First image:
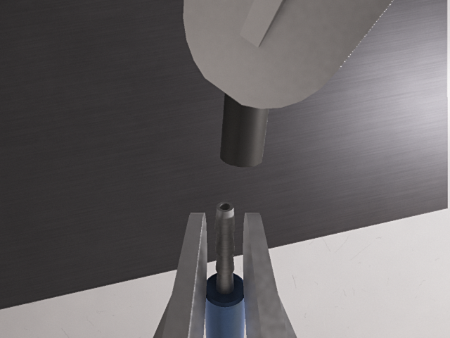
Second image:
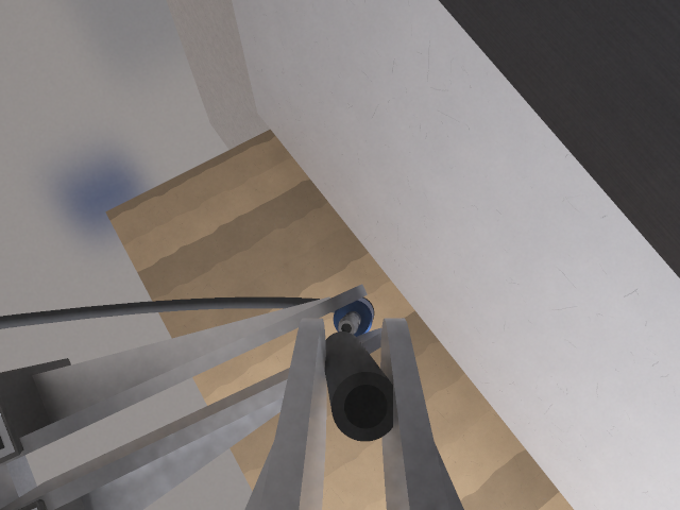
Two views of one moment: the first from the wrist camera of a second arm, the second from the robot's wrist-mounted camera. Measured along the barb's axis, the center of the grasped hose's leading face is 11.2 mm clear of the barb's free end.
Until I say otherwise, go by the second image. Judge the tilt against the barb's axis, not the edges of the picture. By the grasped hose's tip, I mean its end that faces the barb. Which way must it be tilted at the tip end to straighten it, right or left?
right
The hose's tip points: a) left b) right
a
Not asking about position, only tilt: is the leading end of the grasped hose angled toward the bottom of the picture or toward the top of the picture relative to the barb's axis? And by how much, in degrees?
1° up
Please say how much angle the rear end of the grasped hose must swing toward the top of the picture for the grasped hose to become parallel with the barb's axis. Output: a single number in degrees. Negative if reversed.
1
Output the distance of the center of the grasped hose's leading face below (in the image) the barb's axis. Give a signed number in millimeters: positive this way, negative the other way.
3
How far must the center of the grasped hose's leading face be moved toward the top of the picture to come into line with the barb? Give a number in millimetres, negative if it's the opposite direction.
3
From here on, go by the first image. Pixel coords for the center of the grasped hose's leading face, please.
(240, 159)
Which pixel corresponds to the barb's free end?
(224, 206)
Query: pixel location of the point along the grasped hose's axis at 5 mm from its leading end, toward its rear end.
(243, 132)
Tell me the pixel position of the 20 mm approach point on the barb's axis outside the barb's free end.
(224, 108)
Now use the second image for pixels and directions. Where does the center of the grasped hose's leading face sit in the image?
(342, 351)
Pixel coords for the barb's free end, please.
(346, 328)
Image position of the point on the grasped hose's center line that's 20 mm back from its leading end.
(352, 375)
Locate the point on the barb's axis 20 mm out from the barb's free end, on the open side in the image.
(338, 340)
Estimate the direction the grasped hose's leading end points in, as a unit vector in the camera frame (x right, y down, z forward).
[-0.07, 0.04, 1.00]
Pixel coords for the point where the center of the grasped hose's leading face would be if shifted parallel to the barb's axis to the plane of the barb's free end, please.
(346, 343)
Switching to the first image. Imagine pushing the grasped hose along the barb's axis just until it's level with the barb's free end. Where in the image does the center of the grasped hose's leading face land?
(239, 210)
